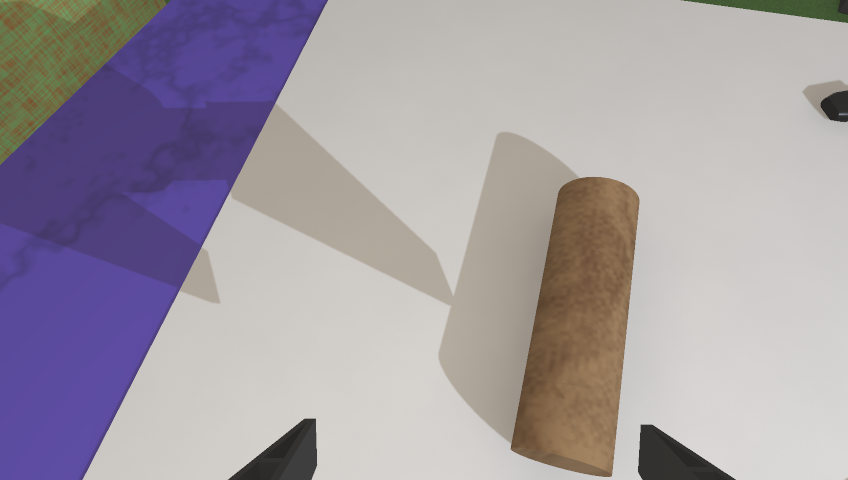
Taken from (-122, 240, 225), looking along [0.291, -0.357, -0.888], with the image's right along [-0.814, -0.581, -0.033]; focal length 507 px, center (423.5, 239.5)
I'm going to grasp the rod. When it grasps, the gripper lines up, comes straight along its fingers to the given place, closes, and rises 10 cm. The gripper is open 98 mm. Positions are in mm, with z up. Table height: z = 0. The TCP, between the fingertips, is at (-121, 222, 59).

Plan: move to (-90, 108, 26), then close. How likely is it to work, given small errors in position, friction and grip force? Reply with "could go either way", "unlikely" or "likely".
likely

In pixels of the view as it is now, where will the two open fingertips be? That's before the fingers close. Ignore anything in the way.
(442, 193) and (657, 193)

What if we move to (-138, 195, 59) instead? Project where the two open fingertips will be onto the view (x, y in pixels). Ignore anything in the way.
(410, 399) and (725, 404)

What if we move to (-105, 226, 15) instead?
(302, 437) and (555, 442)

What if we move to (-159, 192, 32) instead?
(469, 441) and (751, 447)

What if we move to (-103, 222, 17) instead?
(304, 424) and (557, 429)

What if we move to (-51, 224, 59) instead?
(159, 323) and (442, 326)

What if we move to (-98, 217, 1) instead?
(312, 412) and (545, 416)

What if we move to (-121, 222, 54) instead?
(319, 443) and (634, 449)

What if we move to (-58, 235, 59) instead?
(149, 359) and (442, 363)
